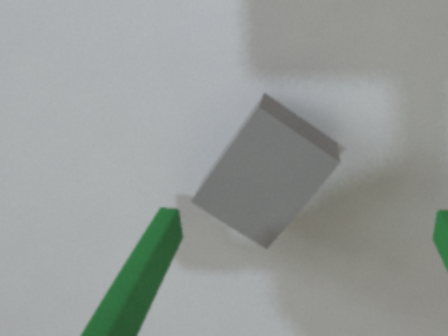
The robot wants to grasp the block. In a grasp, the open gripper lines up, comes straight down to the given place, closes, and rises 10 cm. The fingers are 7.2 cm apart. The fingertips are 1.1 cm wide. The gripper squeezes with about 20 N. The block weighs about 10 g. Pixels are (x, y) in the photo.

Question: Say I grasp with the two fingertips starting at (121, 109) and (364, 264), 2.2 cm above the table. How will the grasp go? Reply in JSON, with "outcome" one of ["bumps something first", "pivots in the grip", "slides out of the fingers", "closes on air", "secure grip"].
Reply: {"outcome": "closes on air"}
